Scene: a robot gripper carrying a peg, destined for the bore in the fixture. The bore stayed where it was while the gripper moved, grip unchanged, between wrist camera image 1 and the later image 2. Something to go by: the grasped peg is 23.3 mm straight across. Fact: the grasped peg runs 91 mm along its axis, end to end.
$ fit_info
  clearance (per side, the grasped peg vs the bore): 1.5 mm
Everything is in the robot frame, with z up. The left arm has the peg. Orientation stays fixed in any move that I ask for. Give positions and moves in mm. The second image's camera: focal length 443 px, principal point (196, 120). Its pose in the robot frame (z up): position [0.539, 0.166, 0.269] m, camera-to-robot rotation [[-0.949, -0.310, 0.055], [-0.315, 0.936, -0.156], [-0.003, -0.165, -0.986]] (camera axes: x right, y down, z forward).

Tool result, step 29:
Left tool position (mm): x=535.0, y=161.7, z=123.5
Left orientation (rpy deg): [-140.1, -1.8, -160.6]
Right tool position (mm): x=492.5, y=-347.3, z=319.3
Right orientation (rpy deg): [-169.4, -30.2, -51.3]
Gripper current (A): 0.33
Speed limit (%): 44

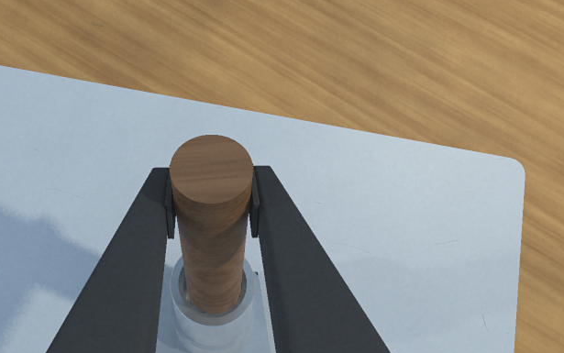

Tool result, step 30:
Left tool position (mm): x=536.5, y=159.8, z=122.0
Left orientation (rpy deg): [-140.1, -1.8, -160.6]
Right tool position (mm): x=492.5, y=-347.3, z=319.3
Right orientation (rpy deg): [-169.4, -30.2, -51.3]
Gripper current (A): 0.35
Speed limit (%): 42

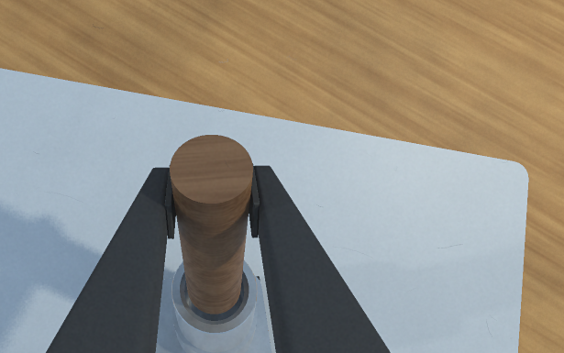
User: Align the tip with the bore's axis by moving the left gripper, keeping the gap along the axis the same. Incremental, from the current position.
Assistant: x=-0.1, y=0.0, z=0.1
